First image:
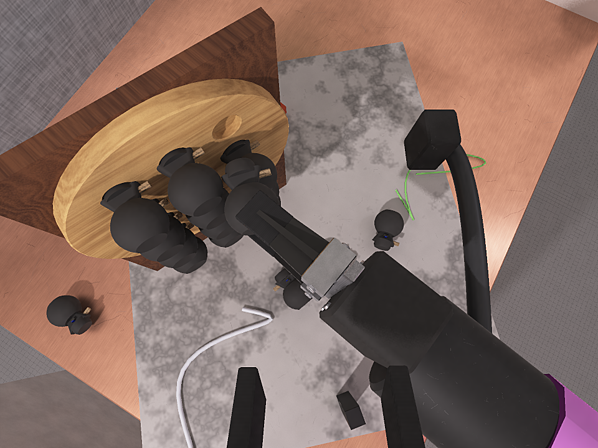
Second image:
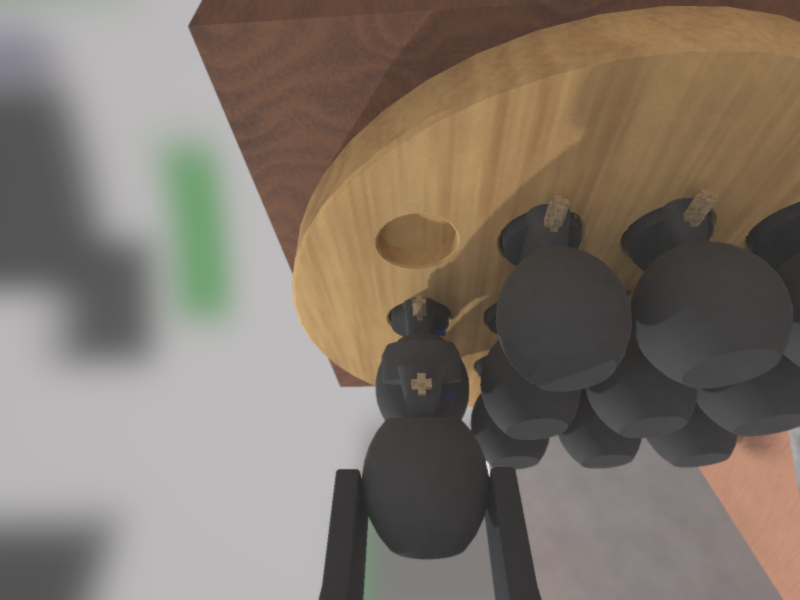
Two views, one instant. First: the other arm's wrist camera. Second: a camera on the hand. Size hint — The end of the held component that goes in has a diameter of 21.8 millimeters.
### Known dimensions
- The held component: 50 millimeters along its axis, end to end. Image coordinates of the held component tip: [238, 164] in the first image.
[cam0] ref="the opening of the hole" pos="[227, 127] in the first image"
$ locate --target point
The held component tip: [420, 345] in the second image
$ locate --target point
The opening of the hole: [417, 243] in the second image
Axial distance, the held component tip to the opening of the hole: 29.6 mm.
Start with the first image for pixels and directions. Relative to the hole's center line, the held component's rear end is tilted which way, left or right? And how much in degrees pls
Left, 18°
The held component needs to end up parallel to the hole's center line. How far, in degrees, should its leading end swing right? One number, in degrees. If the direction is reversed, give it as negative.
-18
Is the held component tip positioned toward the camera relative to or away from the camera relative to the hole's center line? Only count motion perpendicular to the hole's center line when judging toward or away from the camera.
Toward
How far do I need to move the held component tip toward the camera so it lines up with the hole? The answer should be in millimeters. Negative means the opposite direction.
-1.5
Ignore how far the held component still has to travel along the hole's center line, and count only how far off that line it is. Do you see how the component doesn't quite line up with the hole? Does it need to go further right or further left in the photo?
It needs to go further right.
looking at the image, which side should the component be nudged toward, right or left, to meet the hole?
right
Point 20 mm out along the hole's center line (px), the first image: [242, 147]
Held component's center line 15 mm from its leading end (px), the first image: [244, 183]
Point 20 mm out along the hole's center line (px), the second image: [419, 298]
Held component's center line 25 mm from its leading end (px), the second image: [423, 438]
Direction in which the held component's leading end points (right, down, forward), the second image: [-0.02, -0.96, 0.28]
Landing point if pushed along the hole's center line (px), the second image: [417, 262]
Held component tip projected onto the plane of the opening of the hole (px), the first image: [216, 134]
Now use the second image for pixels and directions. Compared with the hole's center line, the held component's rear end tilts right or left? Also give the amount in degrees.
0°
